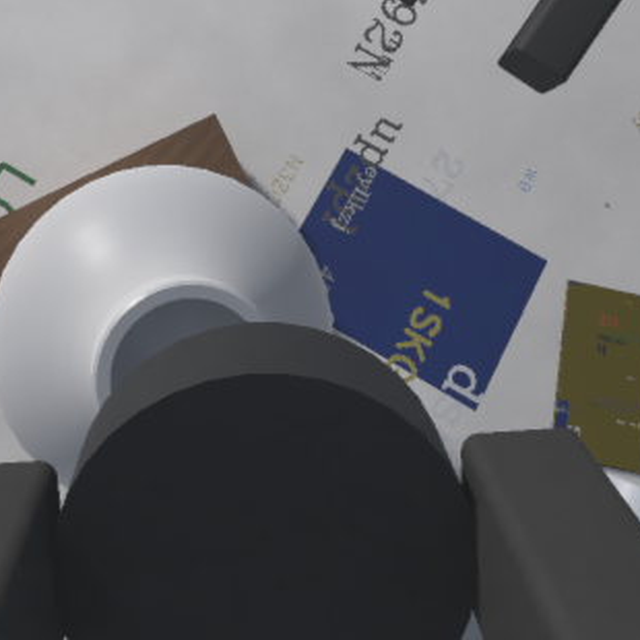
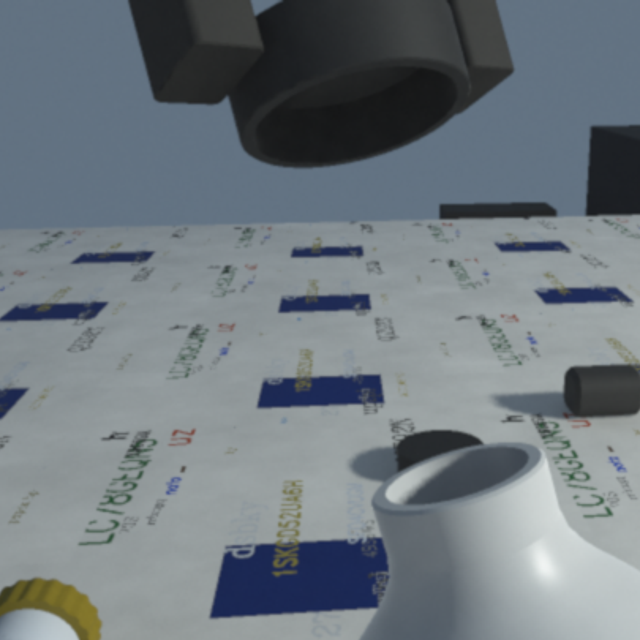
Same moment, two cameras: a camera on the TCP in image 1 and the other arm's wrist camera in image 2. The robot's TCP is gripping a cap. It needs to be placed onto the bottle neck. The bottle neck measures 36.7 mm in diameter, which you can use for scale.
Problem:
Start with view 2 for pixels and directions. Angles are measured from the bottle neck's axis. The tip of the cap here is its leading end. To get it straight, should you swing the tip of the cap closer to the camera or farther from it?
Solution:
farther
